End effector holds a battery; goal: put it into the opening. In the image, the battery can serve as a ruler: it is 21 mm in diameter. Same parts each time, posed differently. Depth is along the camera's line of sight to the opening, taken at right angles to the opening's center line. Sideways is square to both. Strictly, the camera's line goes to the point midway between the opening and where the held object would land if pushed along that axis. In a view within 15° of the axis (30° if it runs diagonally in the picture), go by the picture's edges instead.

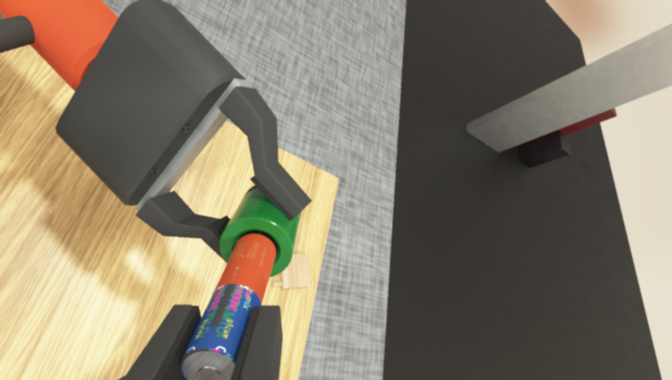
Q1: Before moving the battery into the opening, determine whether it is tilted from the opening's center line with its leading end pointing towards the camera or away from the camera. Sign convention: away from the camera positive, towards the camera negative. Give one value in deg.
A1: 0
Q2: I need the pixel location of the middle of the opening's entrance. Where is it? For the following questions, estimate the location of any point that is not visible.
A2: (256, 249)
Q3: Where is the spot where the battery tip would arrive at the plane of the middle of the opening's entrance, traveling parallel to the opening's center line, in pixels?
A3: (256, 249)

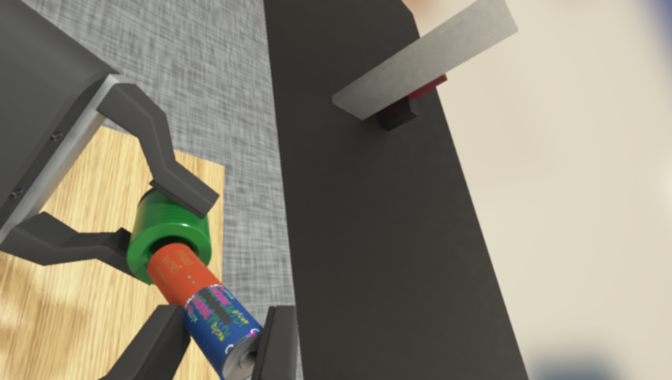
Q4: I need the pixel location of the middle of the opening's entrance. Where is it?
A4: (171, 256)
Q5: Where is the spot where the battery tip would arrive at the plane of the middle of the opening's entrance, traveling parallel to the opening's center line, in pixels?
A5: (171, 256)

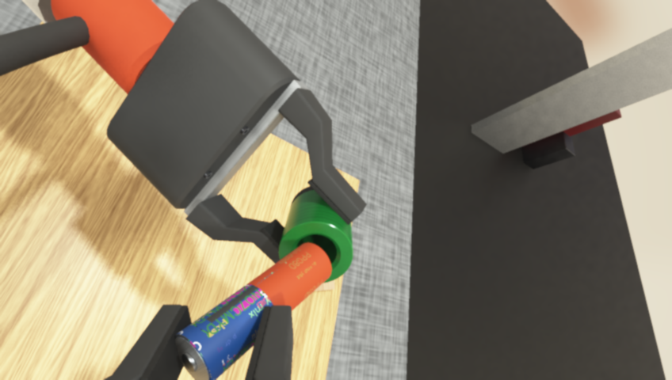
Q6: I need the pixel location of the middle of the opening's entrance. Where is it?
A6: (315, 254)
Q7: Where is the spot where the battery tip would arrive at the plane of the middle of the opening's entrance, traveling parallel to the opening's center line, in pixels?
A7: (315, 254)

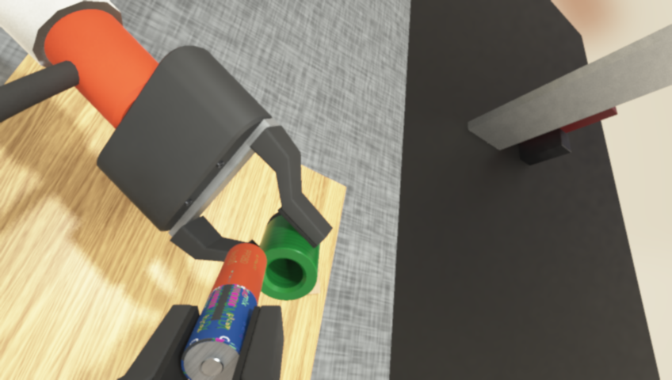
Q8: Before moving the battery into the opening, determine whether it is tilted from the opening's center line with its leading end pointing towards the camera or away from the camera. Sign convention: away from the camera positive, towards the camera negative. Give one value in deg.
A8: 9
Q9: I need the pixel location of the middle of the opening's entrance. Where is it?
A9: (284, 275)
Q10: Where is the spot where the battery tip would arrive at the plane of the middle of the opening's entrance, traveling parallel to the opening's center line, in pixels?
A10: (250, 249)

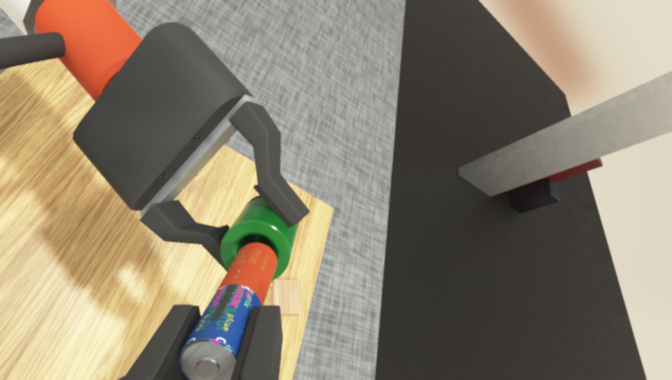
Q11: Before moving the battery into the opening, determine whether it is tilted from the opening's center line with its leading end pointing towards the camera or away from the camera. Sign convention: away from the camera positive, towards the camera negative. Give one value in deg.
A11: 0
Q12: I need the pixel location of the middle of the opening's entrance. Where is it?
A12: (255, 253)
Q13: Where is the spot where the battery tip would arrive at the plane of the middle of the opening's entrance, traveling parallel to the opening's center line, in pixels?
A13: (260, 254)

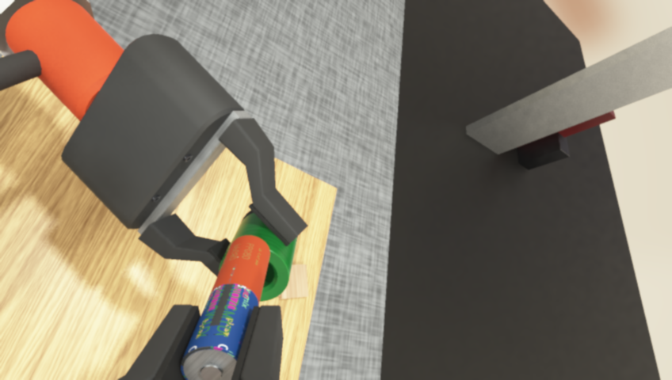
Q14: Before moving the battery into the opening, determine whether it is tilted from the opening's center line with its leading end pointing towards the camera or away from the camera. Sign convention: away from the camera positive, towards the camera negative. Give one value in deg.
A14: 2
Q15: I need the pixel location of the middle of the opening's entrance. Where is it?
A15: (254, 275)
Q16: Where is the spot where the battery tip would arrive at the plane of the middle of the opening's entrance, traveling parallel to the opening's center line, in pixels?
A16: (250, 250)

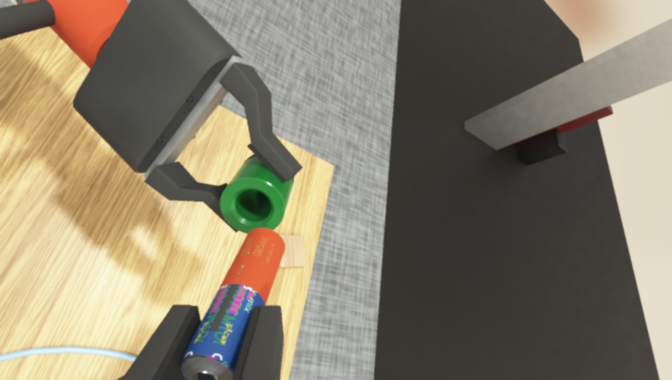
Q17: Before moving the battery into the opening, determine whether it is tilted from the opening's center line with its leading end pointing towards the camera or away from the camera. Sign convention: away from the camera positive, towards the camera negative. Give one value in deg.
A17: -7
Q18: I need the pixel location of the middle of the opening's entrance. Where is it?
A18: (252, 207)
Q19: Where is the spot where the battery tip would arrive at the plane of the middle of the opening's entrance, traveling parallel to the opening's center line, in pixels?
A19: (275, 214)
